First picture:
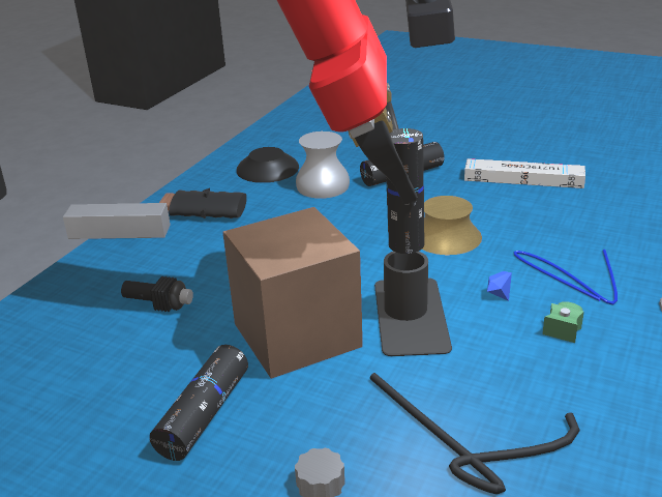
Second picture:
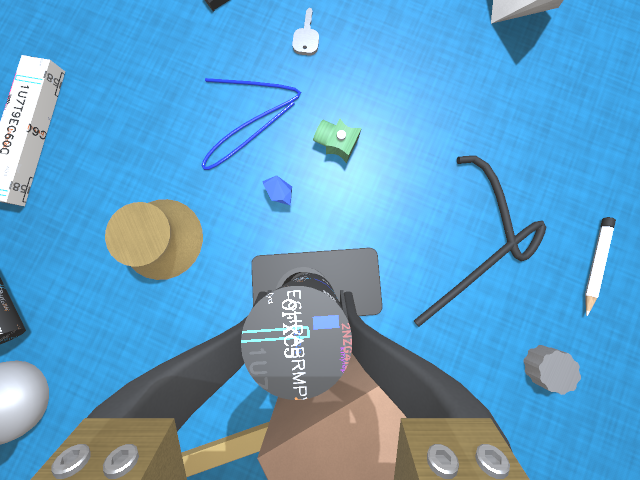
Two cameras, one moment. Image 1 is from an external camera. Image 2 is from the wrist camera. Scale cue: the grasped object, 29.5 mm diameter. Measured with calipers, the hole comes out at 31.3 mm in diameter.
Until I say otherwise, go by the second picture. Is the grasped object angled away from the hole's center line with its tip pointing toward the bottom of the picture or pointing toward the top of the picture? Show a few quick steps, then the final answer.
Tip at (310, 297)
50 mm back along its center line: (305, 311)
If it were straight, that would be at (305, 308)
The difference has a component of 3.3 px toward the bottom of the picture
At about 2.38 px/mm, that's 3.3 / 2.38 = 1.4 mm
Its rear end leans asin(1.4 / 50) = 2° that way, so its tip points toward the top of the picture
Answer: up

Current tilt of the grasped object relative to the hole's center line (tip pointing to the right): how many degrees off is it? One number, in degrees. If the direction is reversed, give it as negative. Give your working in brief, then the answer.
Tip at (310, 297)
50 mm back along its center line: (305, 311)
If it were straight, that would be at (305, 308)
The difference has a component of 0.1 px to the right
At about 2.33 px/mm, that's 0.1 / 2.33 = 0.0 mm
Its rear end leans asin(0.0 / 50) = 0° that way
Answer: 0

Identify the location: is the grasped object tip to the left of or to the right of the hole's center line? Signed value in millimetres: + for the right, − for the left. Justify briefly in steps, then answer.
Tip at (310, 297), hole at (303, 295)
Gap along the axis ≈ 19.1 mm
Pushed straight in, it lands at (311, 294)
Its miss has a component of 8.1 px to the right
Scale that way ≈ 1.48 px/mm
Offset = 8.1 / 1.48 = 5.5 mm
Answer: 5.5
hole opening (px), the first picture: (406, 260)
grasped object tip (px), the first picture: (406, 244)
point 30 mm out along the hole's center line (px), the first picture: (406, 229)
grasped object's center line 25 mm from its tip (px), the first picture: (405, 217)
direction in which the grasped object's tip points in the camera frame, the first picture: [0.07, 0.85, 0.52]
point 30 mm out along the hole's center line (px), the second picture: (299, 299)
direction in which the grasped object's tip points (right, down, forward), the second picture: [0.00, 0.08, 1.00]
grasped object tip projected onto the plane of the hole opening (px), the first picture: (406, 264)
